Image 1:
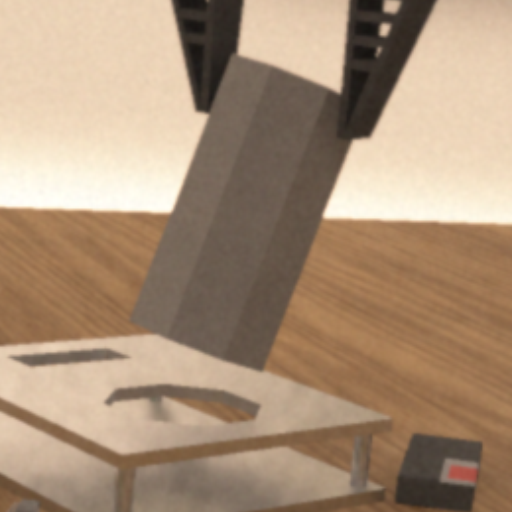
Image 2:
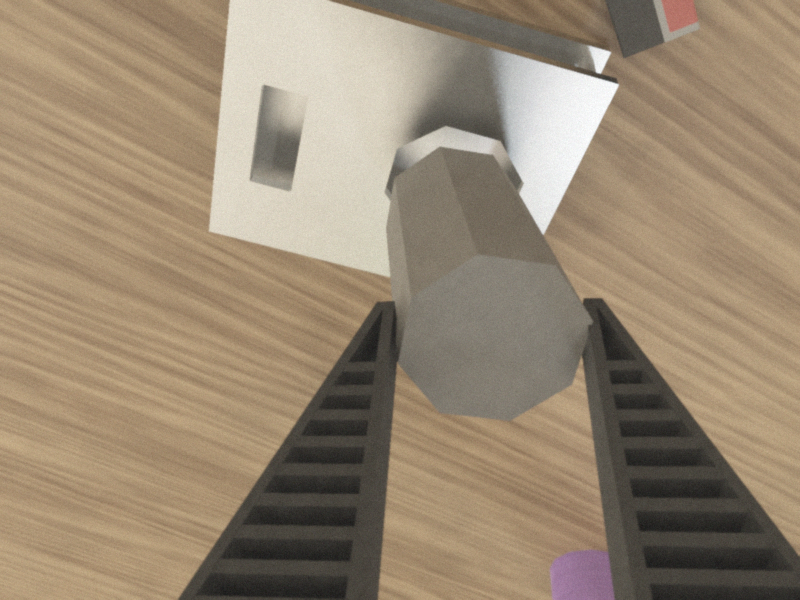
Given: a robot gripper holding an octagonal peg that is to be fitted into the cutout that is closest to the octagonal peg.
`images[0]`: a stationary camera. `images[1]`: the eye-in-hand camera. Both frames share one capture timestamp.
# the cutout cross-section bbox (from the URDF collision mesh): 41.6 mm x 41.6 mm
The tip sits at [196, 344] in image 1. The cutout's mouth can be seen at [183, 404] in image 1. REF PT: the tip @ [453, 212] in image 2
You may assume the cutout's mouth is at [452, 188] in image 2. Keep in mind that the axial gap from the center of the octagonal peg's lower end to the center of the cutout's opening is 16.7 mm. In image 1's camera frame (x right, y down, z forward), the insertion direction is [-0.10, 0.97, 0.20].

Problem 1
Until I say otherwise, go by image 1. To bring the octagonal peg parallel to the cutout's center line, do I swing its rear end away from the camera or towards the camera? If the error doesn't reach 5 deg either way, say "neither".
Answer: towards
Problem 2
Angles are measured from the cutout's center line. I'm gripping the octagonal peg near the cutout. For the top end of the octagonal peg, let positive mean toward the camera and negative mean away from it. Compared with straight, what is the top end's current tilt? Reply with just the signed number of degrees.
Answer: -7.8
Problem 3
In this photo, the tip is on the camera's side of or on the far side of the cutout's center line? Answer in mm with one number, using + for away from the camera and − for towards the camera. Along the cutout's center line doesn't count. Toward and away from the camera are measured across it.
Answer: 2
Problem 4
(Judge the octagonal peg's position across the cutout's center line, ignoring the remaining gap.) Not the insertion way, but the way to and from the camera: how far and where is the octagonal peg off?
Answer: 2 mm too far from the camera
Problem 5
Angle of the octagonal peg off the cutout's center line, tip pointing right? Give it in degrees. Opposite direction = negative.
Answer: -16.5
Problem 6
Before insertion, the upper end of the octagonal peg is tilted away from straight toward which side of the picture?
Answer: Right
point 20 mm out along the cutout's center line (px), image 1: [189, 333]
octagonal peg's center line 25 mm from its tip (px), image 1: [229, 259]
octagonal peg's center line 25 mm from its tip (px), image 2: [463, 245]
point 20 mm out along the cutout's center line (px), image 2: [449, 226]
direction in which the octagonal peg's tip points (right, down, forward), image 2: [-0.05, -0.46, 0.89]
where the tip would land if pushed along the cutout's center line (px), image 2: [455, 181]
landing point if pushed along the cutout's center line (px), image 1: [191, 403]
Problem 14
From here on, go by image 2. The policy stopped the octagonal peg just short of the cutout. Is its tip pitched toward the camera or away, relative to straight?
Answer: Its tip is pitched away from the camera.
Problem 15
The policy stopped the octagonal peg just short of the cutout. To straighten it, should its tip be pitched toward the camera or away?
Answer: Its tip should be pitched toward the camera.
